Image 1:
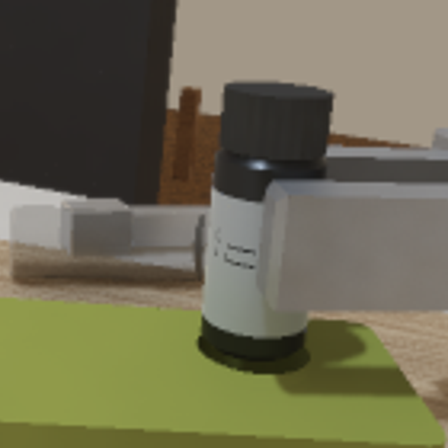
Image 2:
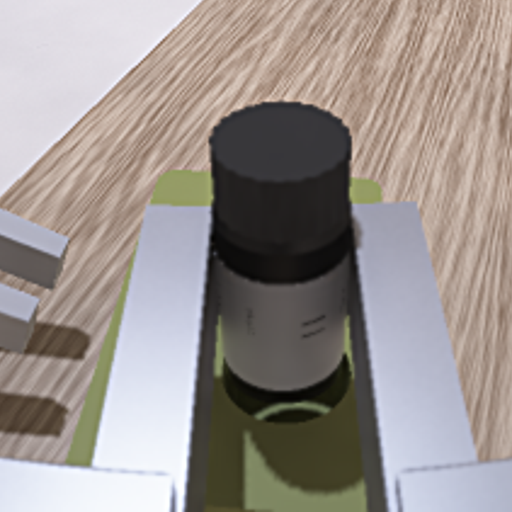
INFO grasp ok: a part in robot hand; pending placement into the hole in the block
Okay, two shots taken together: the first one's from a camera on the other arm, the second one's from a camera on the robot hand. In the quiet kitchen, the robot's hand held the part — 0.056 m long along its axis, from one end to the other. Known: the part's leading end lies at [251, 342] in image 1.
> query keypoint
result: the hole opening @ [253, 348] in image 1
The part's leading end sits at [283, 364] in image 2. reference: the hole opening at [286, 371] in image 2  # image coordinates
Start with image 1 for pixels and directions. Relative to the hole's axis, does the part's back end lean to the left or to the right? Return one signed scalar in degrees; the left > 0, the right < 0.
1.8
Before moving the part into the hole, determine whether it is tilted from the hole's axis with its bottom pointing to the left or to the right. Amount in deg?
right, 1.8°
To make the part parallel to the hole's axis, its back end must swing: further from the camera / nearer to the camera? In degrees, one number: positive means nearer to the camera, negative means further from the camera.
-0.7
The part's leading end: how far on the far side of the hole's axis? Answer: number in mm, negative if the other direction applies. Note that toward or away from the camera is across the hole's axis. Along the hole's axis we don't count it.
-0.7
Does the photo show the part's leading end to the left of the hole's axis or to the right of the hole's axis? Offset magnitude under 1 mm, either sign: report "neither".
neither
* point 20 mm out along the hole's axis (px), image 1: [265, 264]
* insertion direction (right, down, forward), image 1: [-0.09, 0.94, 0.32]
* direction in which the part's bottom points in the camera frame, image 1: [-0.06, 0.94, 0.33]
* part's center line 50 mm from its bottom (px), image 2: [280, 168]
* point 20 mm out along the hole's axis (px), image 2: [286, 309]
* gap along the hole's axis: 1.7 mm
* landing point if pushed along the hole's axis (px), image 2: [283, 369]
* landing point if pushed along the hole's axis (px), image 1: [250, 349]
